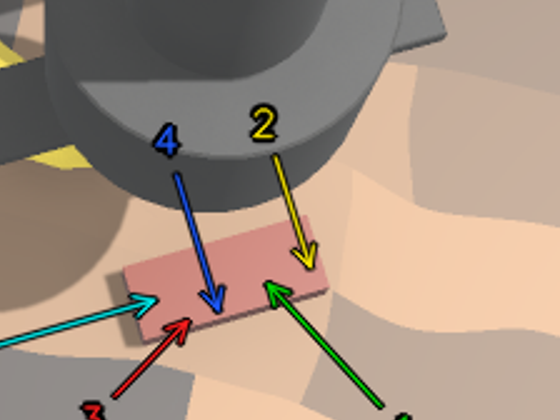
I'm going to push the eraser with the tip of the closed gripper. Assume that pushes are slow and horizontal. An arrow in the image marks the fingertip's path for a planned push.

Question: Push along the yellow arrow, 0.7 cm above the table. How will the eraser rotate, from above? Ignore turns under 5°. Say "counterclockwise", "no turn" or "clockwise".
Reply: clockwise
